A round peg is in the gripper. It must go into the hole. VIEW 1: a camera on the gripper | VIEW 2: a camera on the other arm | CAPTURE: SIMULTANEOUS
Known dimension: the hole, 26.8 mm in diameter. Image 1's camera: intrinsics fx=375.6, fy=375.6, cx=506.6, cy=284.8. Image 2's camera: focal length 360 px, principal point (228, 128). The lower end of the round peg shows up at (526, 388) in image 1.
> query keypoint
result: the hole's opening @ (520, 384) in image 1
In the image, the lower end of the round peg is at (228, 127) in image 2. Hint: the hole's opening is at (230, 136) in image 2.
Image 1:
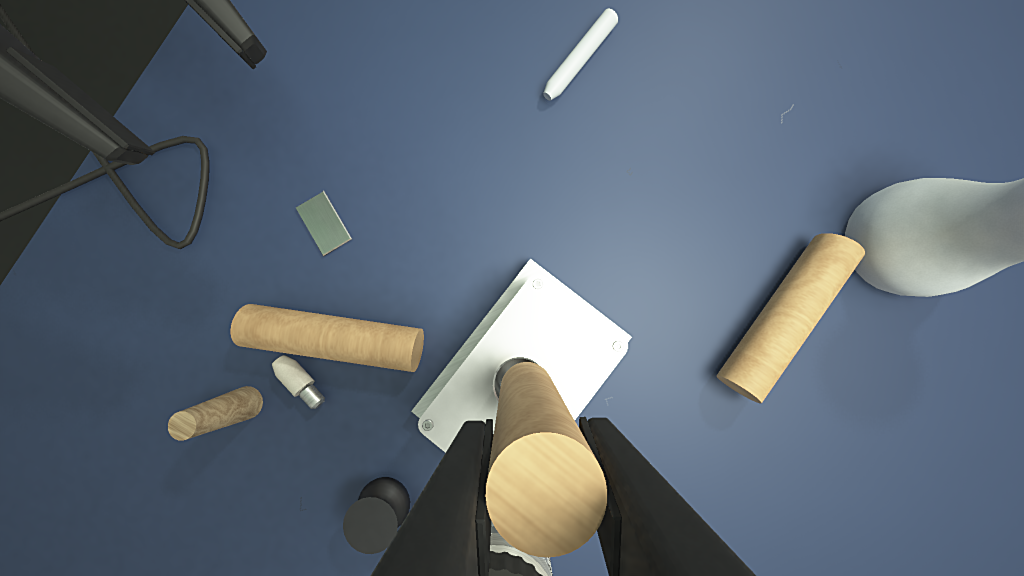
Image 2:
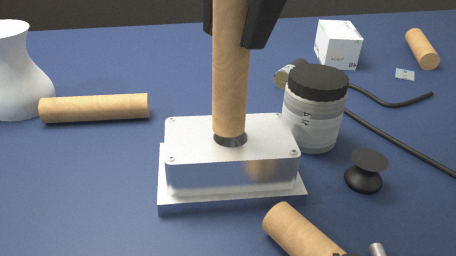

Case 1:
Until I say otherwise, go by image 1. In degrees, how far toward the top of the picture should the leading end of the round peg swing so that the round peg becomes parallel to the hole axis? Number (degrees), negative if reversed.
0.0

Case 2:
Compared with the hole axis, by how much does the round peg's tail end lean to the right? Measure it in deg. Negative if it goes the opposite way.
0.0

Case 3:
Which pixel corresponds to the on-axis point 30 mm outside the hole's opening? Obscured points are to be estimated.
(521, 398)

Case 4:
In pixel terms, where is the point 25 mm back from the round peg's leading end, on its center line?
(529, 400)

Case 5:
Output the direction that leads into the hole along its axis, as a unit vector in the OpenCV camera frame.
[0.01, 0.06, 1.00]

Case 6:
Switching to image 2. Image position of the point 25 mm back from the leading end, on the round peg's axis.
(229, 100)

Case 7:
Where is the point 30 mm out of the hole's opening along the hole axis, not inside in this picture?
(231, 104)

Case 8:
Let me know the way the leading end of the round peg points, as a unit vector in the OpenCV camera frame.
[-0.03, 0.82, 0.57]

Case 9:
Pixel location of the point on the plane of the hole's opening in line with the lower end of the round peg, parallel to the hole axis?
(228, 134)

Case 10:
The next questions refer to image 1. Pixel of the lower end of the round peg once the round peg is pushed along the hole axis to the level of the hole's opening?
(526, 385)

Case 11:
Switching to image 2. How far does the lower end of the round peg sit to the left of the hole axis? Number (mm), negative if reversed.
2.0

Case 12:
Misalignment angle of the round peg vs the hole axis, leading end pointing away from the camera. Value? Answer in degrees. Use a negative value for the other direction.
0.0
